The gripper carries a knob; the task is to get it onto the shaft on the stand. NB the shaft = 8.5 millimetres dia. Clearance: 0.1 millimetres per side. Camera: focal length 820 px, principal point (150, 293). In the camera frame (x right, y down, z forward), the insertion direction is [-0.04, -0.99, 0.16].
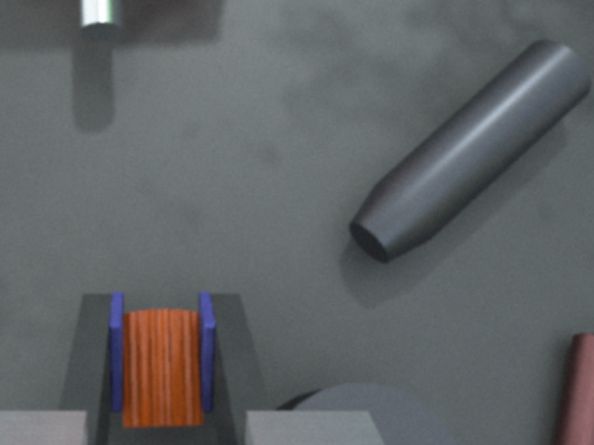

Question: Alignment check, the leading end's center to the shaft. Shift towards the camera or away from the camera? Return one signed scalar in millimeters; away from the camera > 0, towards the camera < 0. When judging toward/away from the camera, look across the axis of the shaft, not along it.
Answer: -1.9
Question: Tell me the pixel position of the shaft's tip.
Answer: (101, 32)
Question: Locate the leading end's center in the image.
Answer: (160, 315)
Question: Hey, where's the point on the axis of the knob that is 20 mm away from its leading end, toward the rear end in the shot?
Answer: (163, 422)
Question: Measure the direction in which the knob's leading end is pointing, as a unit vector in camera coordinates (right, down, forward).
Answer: [-0.02, -0.98, 0.18]
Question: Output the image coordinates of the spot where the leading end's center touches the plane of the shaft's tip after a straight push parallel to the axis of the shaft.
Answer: (148, 35)
